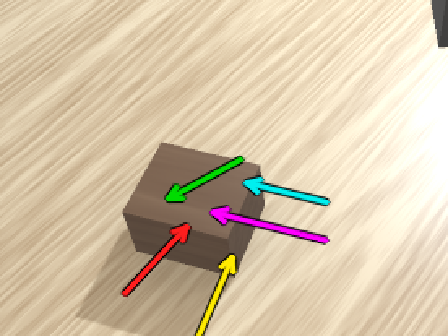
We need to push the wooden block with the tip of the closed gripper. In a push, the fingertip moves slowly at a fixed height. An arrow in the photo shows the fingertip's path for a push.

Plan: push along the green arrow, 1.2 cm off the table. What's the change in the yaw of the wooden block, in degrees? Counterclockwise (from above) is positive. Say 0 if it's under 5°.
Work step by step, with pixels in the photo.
The push goes from [241, 159] to [168, 198].
In the photo, it goes mostly left.
The center of mass is at [197, 208]. Projected to the push's height, it's at [198, 213].
The push's line passes above the center of mass.
Pushing left, above the center of mass, turns it counterclockwise.
Answer: 26
